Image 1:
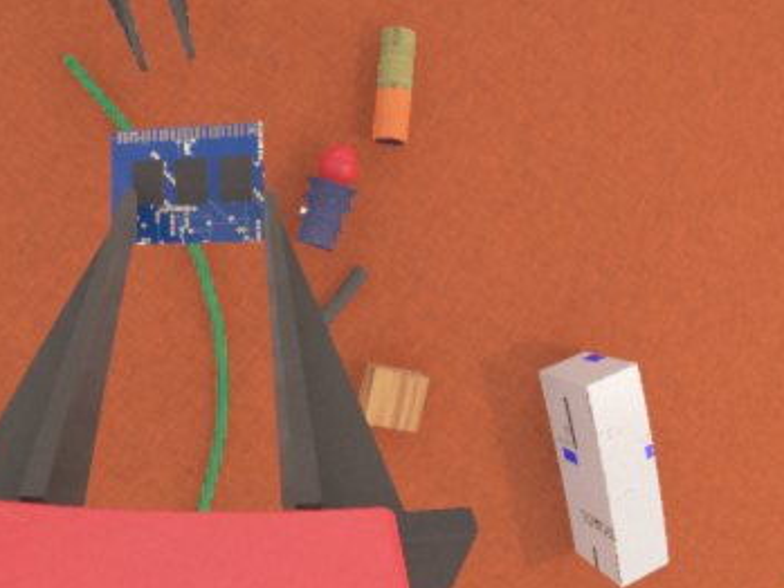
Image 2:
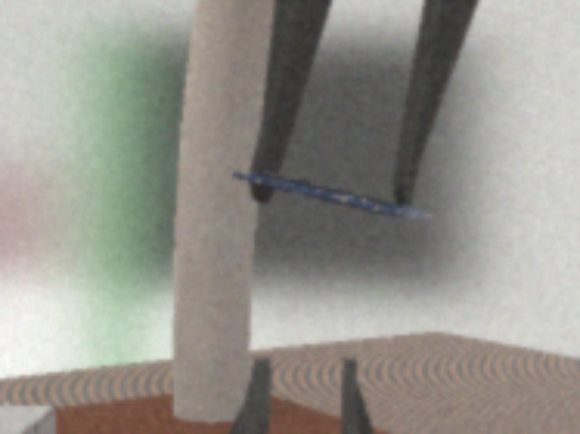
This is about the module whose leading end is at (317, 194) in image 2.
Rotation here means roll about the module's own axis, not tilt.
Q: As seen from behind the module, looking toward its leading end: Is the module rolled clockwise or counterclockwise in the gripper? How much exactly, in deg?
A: 12 degrees counterclockwise
